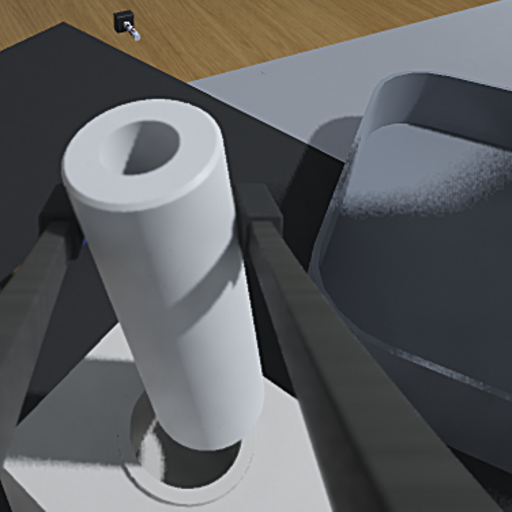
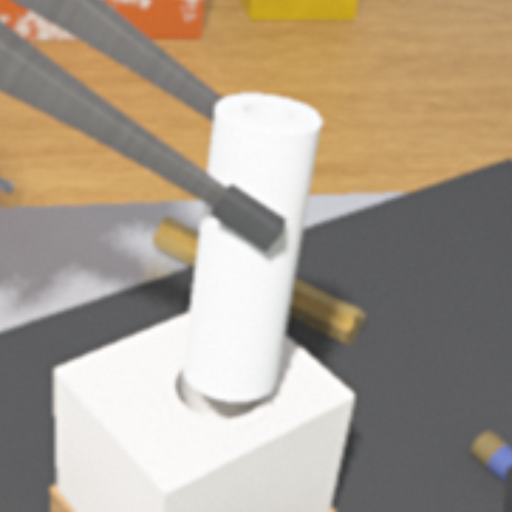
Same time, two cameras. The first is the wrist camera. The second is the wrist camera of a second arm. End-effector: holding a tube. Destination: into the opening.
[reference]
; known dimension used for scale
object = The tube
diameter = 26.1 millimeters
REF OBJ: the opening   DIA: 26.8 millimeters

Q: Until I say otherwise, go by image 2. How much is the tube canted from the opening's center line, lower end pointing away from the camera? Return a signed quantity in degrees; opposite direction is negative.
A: -10.6

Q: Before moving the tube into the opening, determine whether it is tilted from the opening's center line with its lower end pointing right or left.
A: Left

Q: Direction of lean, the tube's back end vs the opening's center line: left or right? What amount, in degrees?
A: Right, 1.6°

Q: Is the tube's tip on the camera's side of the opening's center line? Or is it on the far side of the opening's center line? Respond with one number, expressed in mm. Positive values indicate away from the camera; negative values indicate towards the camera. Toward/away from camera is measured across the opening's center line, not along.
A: -5.4

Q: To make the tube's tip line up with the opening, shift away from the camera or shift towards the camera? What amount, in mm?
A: Away, 5.4 mm

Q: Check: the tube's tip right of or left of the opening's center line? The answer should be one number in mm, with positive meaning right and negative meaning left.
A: 2.4

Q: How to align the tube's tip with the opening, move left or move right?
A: Left
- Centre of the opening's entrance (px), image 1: x=185, y=426
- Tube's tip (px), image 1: x=207, y=391
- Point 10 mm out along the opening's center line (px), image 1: x=187, y=405
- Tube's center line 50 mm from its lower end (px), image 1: x=169, y=253
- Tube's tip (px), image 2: x=230, y=374
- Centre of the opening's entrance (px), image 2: x=220, y=386
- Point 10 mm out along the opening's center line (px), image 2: x=223, y=361
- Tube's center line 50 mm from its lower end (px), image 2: x=254, y=210
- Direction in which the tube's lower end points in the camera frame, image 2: [-0.13, 0.86, 0.49]
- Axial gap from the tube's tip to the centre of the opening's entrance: 10.3 mm
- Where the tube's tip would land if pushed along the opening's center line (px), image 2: x=227, y=400
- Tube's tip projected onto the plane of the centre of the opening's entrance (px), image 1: x=205, y=413

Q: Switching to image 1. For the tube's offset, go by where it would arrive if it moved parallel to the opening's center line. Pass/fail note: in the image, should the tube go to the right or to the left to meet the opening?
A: To the left
